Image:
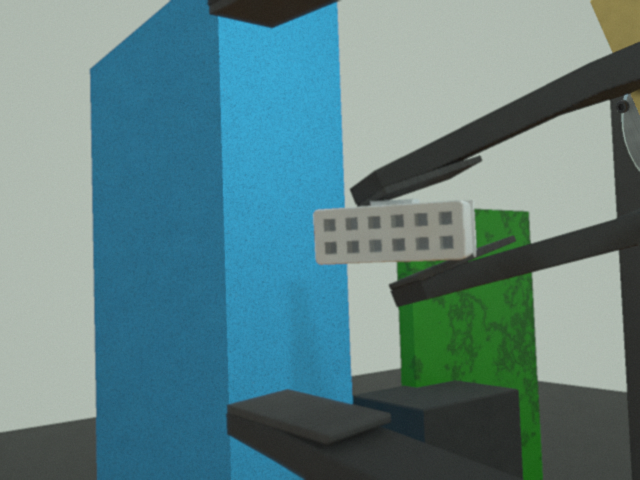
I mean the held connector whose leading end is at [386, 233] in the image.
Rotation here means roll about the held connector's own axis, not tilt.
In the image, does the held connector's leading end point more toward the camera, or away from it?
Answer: Toward
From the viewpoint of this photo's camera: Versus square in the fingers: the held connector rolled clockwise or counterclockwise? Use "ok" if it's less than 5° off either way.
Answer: Clockwise
